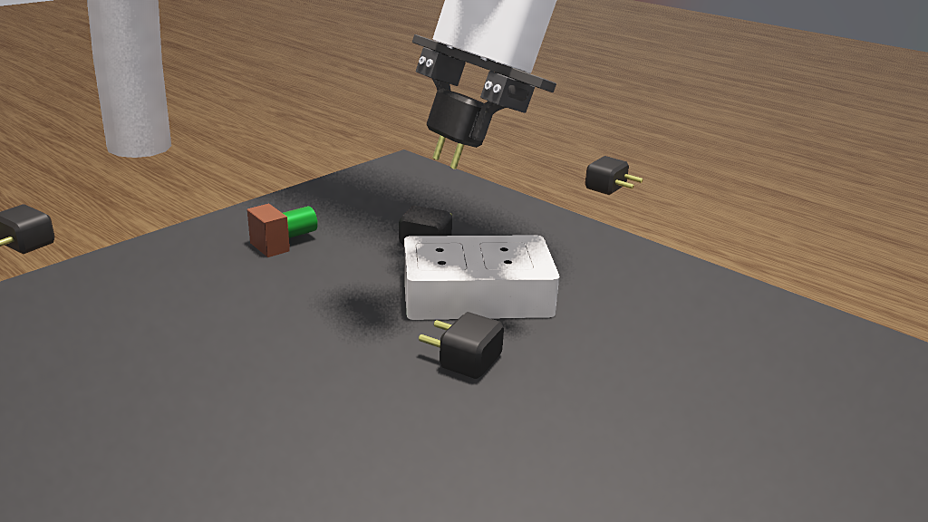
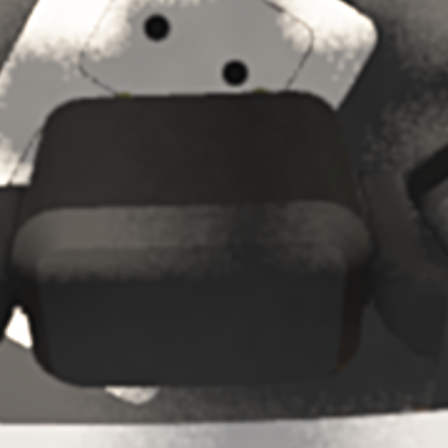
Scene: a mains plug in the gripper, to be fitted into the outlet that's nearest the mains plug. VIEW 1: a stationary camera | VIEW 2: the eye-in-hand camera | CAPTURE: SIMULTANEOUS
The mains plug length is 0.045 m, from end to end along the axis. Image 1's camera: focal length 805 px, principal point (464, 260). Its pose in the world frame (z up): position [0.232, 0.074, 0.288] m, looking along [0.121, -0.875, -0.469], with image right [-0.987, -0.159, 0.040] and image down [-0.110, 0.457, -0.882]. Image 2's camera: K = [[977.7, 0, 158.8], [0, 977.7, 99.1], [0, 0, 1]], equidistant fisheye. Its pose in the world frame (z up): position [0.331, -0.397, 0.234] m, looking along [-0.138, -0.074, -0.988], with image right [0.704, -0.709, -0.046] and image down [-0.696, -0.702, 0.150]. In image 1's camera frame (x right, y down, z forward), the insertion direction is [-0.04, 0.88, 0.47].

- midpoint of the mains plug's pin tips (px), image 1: (444, 163)
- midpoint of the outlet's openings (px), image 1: (440, 256)
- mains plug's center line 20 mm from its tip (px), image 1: (453, 134)
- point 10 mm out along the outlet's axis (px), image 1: (441, 243)
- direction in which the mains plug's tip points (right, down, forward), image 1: [-0.32, 0.92, 0.23]
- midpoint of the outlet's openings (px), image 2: (196, 50)
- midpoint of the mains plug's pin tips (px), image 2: (192, 101)
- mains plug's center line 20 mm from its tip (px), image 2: (192, 182)
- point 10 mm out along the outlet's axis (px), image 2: (195, 55)
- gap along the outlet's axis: 67.8 mm
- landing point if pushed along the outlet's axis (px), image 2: (196, 52)
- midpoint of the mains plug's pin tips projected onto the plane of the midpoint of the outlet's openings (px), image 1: (441, 256)
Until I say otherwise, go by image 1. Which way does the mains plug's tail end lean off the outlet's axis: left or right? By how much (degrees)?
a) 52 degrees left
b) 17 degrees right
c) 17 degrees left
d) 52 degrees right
b
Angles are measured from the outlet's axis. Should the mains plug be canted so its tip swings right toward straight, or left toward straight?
Right
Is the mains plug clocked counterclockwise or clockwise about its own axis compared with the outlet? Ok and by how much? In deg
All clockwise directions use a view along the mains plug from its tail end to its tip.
32 degrees counterclockwise
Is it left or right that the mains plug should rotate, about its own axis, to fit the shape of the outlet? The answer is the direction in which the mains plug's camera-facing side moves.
left
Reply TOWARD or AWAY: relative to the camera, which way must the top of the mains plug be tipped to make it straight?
TOWARD
